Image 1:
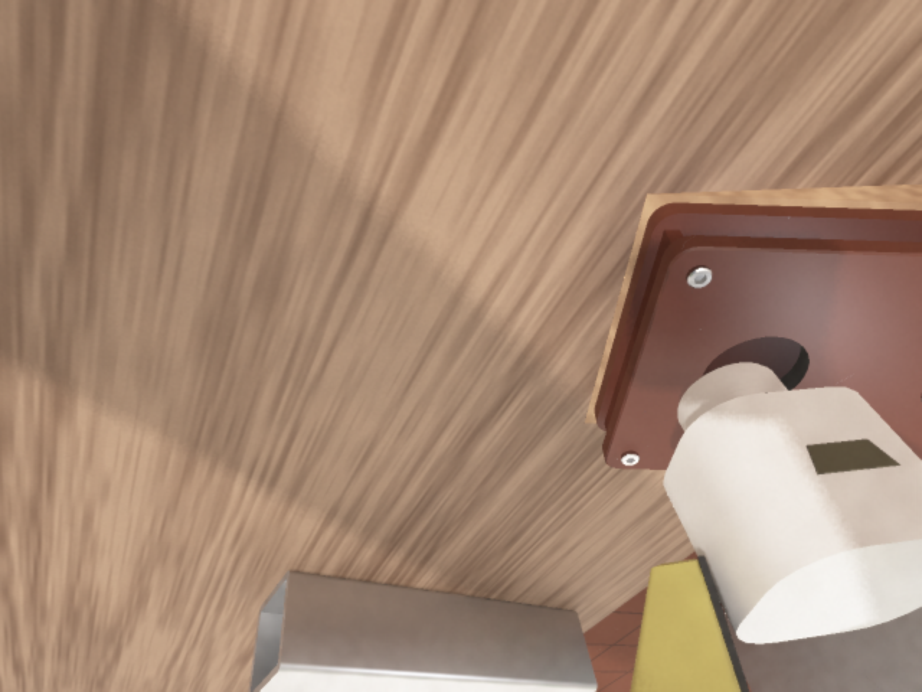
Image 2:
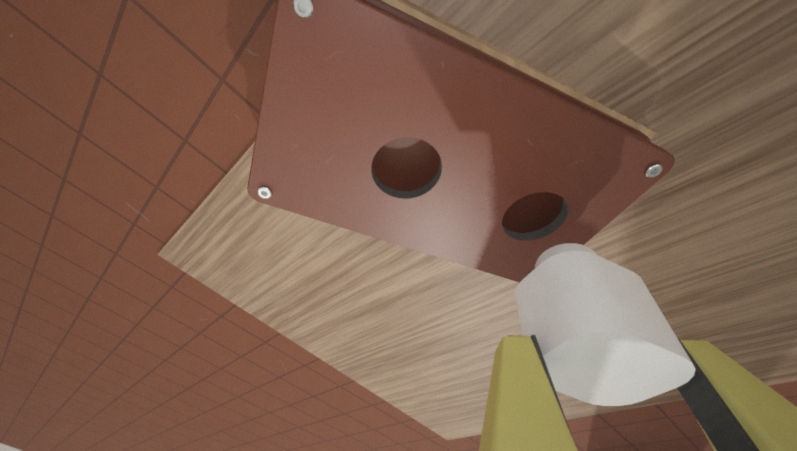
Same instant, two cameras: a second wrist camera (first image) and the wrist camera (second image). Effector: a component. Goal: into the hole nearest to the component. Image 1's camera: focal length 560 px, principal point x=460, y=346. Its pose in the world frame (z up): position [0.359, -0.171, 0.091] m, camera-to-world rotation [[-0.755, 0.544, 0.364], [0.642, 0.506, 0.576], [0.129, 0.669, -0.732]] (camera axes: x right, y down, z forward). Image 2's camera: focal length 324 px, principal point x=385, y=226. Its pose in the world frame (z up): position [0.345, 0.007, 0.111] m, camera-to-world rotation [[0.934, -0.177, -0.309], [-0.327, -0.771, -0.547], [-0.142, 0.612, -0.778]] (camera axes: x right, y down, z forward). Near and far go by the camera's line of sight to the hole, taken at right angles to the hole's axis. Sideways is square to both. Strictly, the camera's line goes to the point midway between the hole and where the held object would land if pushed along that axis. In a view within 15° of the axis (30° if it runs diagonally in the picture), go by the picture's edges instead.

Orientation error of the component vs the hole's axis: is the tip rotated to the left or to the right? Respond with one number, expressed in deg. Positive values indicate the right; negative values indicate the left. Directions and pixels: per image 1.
-8
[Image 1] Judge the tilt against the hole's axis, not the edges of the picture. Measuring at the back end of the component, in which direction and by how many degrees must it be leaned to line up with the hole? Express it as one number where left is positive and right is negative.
+8°
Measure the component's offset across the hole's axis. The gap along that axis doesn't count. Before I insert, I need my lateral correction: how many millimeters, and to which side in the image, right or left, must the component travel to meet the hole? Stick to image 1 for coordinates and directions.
6.5 mm, right
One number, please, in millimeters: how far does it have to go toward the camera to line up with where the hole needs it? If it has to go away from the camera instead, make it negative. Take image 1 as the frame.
-11.2 mm
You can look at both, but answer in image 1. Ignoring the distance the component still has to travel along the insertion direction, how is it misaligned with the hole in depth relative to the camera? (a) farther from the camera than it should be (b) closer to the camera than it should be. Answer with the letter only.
b
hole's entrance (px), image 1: x=754, y=374
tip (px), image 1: x=724, y=397
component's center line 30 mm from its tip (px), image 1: x=828, y=550
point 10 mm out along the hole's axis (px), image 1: x=773, y=412
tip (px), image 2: x=565, y=263
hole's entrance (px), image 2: x=534, y=217
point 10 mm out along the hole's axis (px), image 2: x=545, y=238
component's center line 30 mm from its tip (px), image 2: x=597, y=348
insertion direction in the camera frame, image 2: [0.01, -0.66, 0.75]
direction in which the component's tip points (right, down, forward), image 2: [0.16, -0.62, 0.77]
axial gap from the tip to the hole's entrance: 11.4 mm
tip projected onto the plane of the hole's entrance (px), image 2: x=551, y=238
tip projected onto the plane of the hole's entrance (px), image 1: x=704, y=354
